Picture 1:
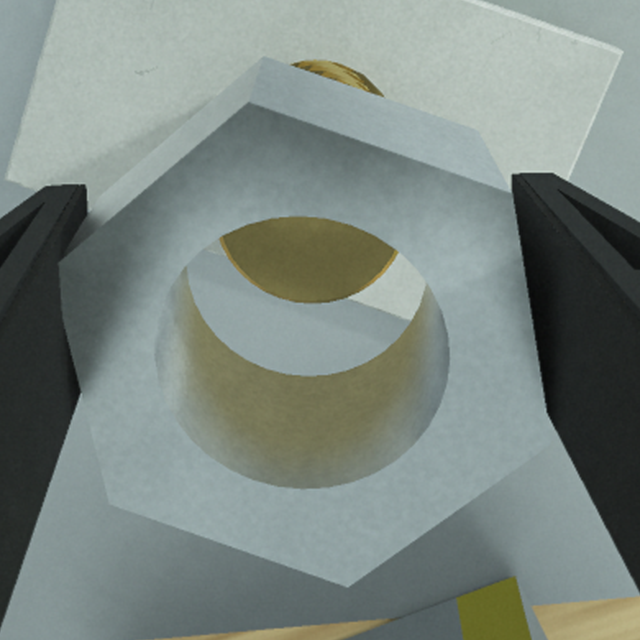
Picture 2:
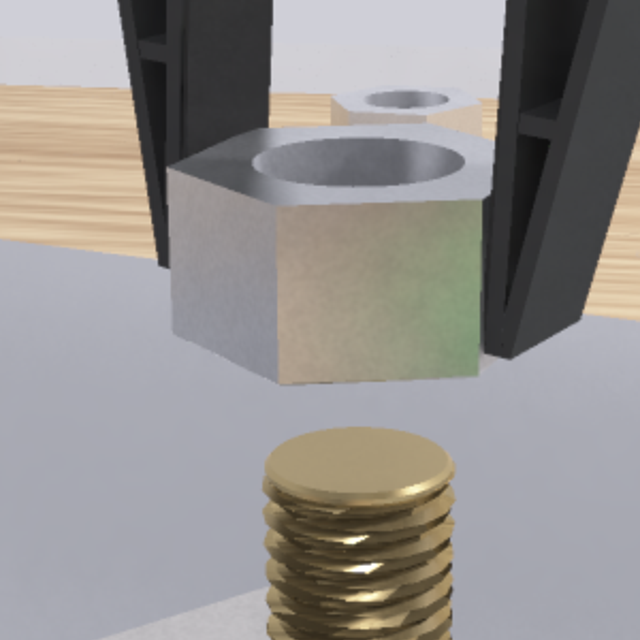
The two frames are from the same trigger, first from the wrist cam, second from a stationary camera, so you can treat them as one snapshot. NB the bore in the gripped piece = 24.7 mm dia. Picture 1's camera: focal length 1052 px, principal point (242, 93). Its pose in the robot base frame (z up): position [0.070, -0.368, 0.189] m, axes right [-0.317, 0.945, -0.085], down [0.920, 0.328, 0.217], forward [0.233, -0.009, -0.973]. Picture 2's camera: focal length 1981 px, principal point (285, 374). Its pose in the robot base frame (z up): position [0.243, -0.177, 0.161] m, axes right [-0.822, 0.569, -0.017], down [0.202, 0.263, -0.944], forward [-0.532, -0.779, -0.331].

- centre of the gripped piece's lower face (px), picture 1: (305, 265)
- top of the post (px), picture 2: (358, 458)
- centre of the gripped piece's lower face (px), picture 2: (358, 328)
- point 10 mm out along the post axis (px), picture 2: (358, 381)
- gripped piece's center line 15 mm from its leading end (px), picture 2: (358, 206)
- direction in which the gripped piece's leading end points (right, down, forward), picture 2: [0.01, 0.94, 0.33]
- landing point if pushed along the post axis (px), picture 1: (309, 212)
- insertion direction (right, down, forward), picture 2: [0.02, 0.94, 0.33]
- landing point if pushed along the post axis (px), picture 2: (359, 457)
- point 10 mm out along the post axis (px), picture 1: (308, 244)
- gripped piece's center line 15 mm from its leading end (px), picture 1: (302, 328)
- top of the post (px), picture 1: (310, 214)
